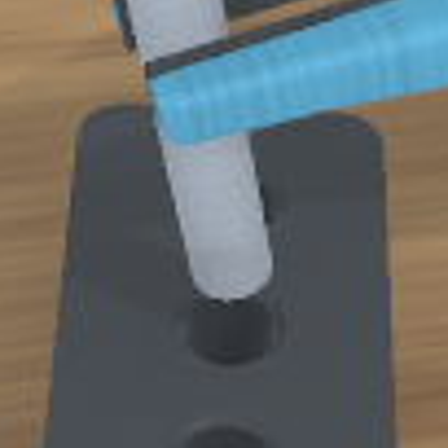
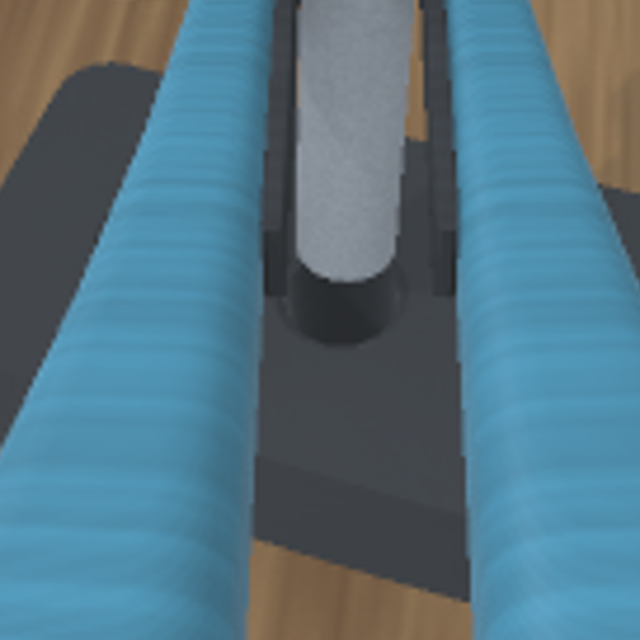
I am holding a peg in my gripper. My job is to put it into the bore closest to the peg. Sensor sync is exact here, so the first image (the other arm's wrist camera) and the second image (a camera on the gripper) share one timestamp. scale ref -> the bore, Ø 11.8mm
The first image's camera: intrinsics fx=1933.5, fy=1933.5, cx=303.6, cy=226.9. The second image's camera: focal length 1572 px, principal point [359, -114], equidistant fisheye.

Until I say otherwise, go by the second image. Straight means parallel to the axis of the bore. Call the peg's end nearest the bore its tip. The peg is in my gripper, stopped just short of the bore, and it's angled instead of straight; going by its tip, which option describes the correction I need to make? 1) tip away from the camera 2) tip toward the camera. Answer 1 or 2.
1
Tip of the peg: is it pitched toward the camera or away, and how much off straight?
Toward, 9°
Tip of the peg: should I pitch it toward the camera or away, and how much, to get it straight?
Away, 9°
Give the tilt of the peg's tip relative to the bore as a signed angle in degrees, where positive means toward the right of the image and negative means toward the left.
-4°
